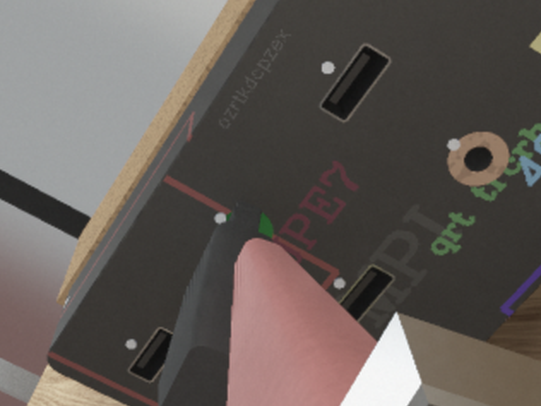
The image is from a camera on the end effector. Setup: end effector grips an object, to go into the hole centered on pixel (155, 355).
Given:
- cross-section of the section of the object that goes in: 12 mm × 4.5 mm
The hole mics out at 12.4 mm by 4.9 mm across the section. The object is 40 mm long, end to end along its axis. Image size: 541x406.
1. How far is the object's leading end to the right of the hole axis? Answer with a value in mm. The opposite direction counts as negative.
+12.8
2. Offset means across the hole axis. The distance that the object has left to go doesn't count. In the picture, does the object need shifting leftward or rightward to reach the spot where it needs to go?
It needs shifting leftward.
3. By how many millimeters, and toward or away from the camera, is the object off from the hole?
30.7 mm toward the camera.
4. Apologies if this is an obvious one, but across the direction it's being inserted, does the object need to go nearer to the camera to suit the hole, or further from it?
further
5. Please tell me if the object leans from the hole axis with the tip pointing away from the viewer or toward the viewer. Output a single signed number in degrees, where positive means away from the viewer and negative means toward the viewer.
-3
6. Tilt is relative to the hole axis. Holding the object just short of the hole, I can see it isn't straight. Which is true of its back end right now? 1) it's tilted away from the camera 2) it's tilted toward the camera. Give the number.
1
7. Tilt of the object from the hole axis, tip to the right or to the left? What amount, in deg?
Right, 6 degrees
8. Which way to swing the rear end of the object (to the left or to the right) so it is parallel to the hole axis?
Right
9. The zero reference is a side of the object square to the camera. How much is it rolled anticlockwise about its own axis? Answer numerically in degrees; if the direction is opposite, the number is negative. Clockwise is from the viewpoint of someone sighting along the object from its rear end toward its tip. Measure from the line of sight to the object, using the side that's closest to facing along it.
-12
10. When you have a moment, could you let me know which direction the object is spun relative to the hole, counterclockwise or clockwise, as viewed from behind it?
Counterclockwise
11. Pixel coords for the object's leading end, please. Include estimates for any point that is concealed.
(237, 229)
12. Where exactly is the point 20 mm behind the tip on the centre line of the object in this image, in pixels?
(222, 300)
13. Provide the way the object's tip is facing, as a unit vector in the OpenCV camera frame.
[0.14, -0.46, 0.88]
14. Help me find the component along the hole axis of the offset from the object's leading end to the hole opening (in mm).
1.7 mm
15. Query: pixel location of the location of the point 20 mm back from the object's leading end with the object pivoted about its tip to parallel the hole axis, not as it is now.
(236, 297)
